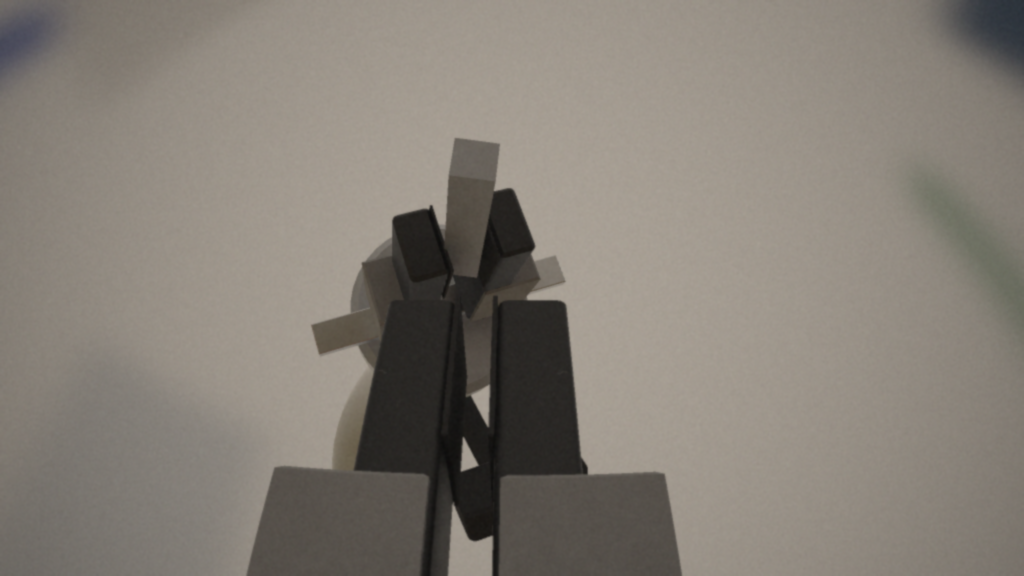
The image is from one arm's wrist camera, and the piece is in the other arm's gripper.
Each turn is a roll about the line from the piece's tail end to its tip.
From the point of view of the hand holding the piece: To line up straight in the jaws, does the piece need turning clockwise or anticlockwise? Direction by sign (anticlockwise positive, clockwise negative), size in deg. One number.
-25
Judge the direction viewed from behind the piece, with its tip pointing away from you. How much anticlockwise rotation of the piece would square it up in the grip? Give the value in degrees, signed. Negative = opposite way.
-25
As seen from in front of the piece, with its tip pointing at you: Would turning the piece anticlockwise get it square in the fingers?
yes
